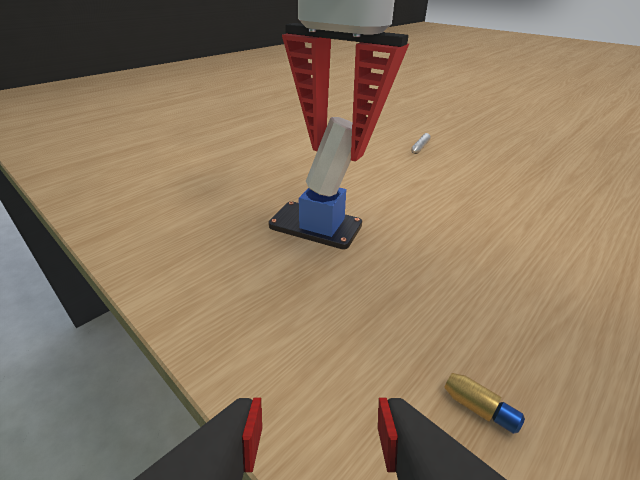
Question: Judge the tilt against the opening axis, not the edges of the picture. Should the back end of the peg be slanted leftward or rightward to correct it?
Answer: It should be slanted leftward.
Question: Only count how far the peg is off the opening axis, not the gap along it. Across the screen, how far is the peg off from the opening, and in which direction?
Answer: 2.3 mm to the left
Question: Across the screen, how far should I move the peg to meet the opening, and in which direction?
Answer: 2.3 mm to the right
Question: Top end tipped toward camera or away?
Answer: away
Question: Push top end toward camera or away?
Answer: toward
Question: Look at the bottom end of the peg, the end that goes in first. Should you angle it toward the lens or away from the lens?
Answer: away
